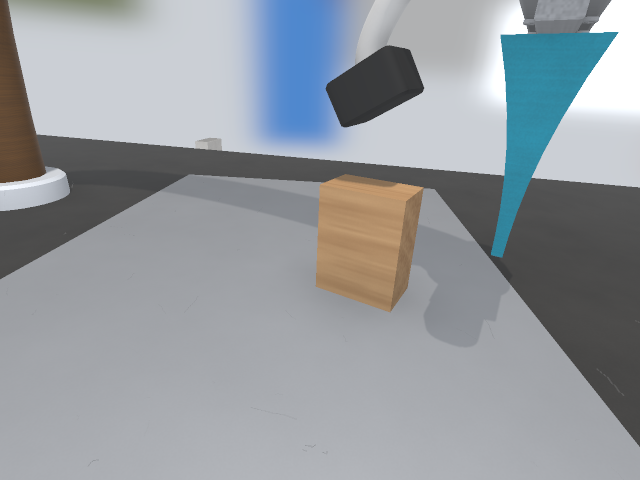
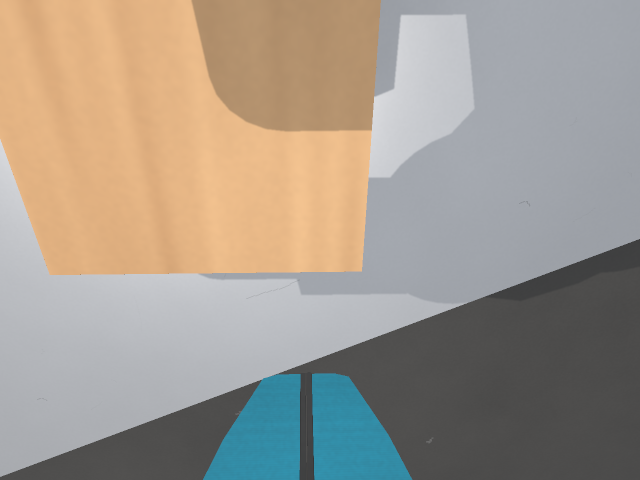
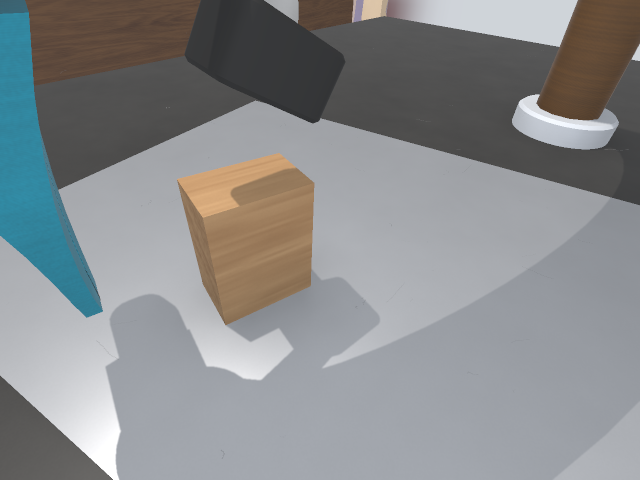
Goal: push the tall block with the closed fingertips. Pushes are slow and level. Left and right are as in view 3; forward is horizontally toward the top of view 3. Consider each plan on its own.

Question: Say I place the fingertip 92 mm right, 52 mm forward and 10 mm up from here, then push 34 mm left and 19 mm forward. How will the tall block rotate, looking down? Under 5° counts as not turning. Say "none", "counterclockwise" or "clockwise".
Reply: counterclockwise

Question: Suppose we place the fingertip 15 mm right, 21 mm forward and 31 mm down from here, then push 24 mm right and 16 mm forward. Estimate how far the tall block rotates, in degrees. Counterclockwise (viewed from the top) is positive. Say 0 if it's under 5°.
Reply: 0

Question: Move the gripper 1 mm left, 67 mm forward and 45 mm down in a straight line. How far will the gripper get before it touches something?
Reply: About 70 mm

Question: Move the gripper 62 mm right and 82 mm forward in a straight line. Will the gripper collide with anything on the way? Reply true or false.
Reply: true

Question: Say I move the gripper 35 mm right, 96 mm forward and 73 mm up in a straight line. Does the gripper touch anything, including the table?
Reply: No

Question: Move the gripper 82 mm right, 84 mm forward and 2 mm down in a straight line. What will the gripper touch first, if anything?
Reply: The tall block
